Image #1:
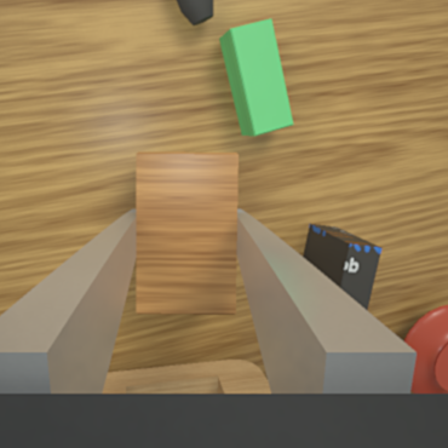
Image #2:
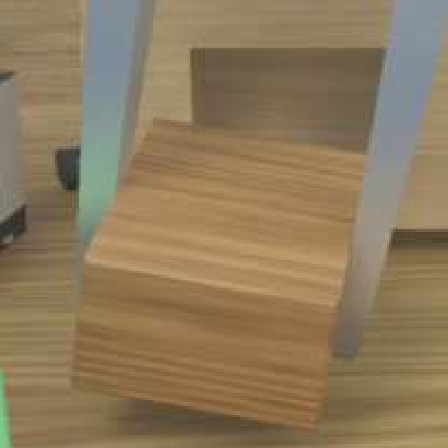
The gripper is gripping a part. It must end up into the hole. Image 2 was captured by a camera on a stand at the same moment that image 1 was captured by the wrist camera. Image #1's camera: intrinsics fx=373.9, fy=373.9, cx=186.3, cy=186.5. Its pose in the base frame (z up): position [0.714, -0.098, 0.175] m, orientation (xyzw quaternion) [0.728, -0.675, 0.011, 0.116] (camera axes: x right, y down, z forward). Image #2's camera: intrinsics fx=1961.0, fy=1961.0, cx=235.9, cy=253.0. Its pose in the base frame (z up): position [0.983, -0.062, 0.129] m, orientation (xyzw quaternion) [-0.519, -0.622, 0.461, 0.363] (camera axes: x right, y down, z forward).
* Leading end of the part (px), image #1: x=186, y=304
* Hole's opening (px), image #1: x=177, y=401
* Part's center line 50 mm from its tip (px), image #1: x=187, y=188
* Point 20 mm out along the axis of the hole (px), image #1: x=177, y=359
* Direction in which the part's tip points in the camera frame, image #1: [-0.01, 1.00, 0.07]
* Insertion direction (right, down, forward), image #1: [0.00, 0.99, 0.16]
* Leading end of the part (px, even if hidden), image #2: x=253, y=192
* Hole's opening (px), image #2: x=297, y=112
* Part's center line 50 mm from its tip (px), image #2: x=215, y=305
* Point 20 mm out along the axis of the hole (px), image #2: x=288, y=137
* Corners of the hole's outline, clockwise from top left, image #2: x=189, y=47, x=404, y=47, x=404, y=175, x=194, y=174
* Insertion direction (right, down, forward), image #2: [0.11, -0.31, 0.94]
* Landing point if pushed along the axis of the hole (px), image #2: x=275, y=133
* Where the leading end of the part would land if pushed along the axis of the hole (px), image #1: x=185, y=392
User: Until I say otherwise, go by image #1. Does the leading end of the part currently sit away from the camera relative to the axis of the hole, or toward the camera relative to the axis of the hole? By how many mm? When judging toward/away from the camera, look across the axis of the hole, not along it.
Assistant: Away, 5.3 mm
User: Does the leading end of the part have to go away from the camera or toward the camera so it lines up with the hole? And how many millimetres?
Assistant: Toward, 5.3 mm
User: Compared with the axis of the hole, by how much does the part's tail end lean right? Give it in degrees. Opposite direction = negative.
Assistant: 0
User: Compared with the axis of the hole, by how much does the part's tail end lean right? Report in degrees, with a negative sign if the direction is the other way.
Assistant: 0
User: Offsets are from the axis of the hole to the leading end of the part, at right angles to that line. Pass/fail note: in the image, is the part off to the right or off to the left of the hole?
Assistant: Off to the right
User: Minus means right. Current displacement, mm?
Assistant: -3.9 mm
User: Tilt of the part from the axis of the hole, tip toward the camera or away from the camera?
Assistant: Toward
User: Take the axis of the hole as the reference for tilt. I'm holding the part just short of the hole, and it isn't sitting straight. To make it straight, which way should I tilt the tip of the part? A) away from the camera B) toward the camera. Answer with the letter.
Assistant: A
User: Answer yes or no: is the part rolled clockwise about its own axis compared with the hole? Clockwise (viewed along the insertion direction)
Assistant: Yes
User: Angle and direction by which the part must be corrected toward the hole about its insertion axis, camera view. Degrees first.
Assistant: 10° counterclockwise
